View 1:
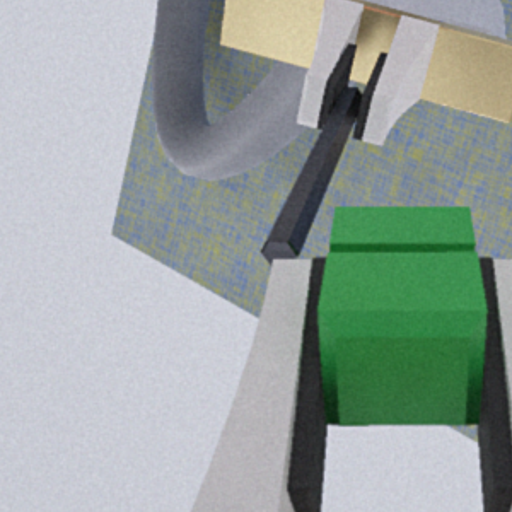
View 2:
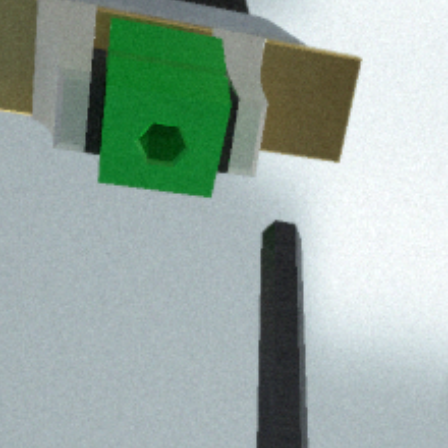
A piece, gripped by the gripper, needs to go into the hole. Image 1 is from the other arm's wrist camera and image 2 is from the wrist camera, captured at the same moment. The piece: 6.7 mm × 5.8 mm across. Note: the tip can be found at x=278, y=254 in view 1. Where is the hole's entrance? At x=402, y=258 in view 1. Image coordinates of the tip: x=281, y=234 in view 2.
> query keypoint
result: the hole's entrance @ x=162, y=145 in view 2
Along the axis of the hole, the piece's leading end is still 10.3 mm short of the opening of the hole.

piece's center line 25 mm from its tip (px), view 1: x=313, y=179
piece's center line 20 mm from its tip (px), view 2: x=282, y=318
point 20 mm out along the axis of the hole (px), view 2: x=164, y=223
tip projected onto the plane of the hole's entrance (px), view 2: x=274, y=196
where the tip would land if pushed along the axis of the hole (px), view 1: x=267, y=295
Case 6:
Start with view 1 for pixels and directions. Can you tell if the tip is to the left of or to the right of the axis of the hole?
left
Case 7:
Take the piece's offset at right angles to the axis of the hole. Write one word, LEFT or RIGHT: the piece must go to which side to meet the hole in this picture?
RIGHT
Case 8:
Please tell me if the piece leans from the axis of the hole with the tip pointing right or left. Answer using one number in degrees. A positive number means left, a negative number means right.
6
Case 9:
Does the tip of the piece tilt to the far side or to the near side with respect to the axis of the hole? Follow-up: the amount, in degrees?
1° to the far side
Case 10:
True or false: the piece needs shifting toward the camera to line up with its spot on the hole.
True
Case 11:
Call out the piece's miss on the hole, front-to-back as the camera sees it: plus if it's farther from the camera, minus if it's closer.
+9.8 mm
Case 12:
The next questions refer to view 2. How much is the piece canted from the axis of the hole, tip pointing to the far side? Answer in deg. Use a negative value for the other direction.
2
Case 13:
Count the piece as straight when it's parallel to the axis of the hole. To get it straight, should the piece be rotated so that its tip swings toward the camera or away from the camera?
Toward the camera
